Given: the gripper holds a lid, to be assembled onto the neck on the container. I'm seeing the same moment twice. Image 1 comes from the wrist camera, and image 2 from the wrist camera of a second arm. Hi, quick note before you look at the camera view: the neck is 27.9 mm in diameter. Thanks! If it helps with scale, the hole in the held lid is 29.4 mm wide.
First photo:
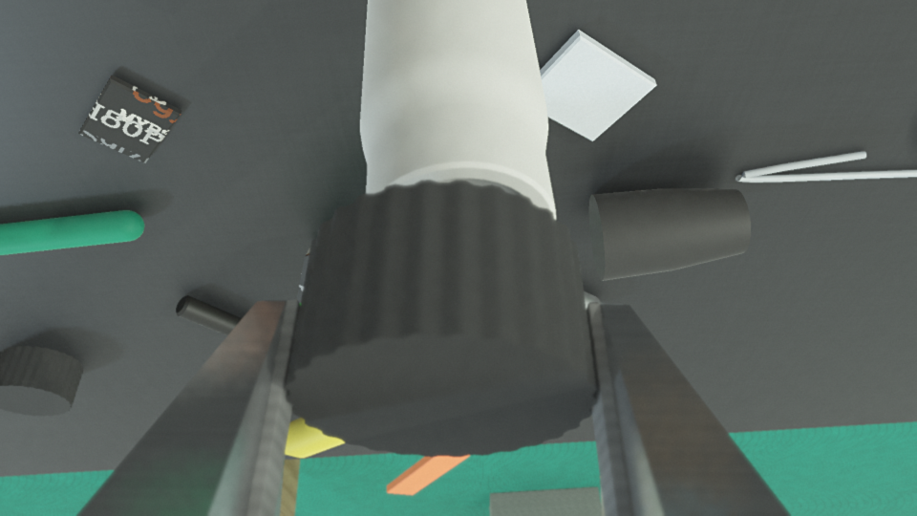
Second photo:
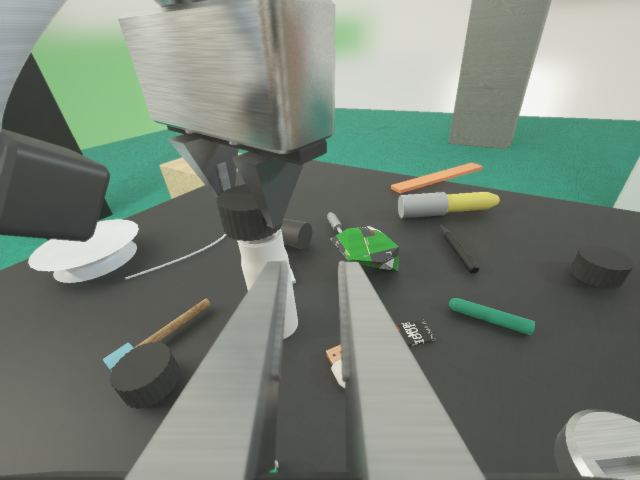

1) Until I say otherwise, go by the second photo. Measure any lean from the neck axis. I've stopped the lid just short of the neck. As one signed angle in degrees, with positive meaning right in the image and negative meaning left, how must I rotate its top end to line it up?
-2°
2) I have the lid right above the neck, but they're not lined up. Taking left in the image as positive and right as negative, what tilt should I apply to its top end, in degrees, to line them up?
2°
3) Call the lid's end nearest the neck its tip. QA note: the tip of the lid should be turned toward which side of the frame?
Right
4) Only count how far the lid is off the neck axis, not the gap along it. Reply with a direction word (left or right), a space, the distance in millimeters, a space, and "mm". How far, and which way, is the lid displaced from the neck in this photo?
left 2.3 mm
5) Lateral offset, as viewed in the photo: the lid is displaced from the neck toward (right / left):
Left
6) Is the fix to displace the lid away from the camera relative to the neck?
Yes
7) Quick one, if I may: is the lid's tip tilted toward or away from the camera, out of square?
Away
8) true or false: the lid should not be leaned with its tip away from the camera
true
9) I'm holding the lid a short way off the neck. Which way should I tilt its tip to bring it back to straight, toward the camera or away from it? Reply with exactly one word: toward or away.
toward
